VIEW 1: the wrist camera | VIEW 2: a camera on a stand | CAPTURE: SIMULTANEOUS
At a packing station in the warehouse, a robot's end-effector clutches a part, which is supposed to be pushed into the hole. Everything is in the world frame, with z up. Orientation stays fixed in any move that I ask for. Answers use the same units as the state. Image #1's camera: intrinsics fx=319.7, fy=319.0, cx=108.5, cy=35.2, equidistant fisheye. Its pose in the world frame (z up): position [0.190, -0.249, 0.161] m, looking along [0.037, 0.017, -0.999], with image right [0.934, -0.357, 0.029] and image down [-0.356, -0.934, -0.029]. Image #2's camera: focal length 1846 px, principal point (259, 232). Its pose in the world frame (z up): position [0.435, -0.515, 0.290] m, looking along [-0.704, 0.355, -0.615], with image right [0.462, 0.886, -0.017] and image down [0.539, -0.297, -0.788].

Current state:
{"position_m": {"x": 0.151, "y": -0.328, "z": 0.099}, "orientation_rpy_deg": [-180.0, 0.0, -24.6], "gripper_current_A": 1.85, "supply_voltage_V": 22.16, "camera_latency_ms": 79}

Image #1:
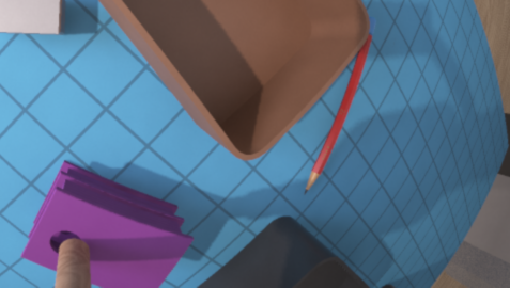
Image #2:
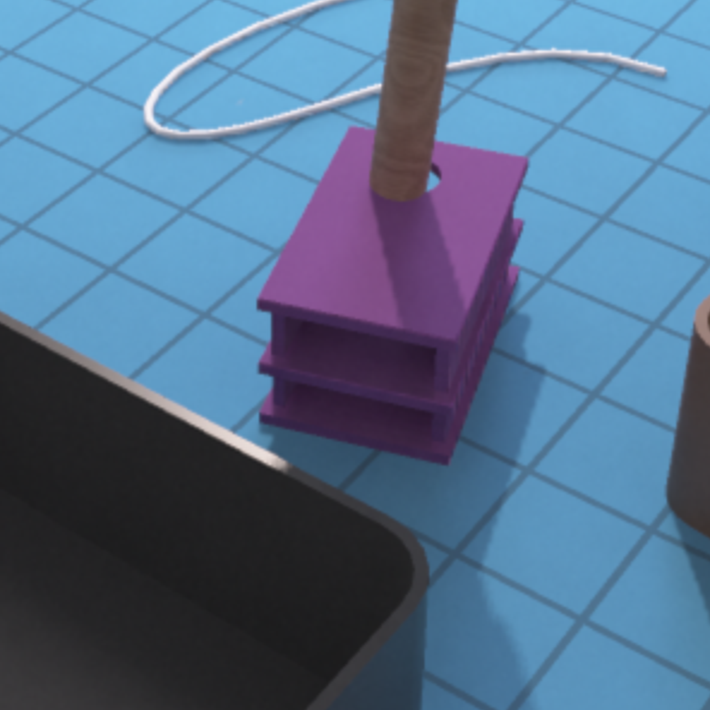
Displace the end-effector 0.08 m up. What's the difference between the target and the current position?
{"x": 0.000, "y": 0.000, "z": 0.080}
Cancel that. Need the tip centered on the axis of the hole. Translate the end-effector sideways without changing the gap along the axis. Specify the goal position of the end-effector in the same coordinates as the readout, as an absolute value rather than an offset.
{"x": 0.149, "y": -0.324, "z": 0.099}
